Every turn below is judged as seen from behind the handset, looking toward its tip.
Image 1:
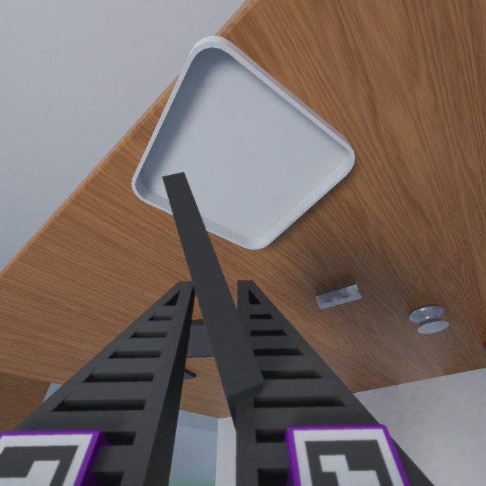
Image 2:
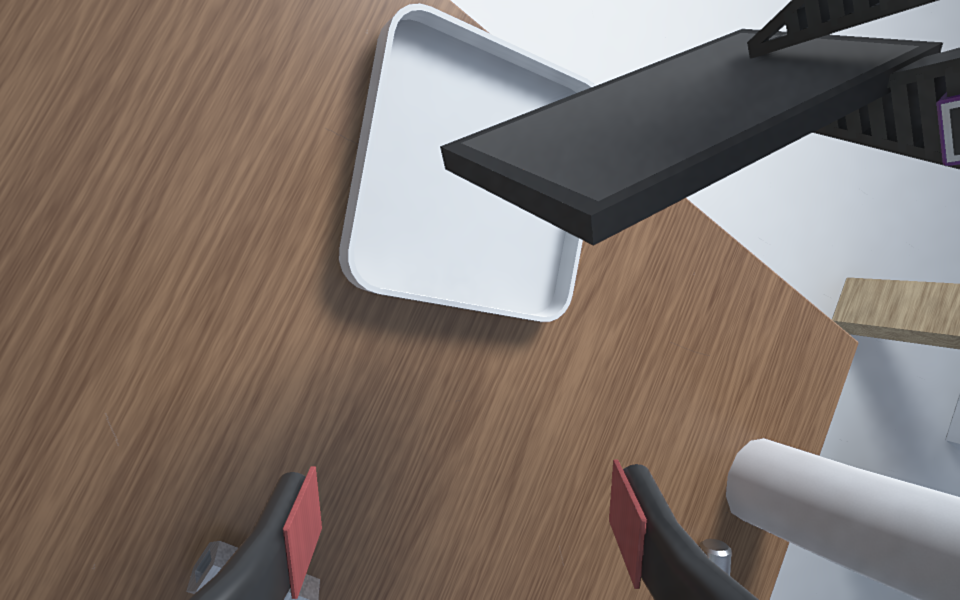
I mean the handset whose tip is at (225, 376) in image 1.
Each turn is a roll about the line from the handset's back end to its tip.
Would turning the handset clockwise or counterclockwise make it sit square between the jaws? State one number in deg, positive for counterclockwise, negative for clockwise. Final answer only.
-20
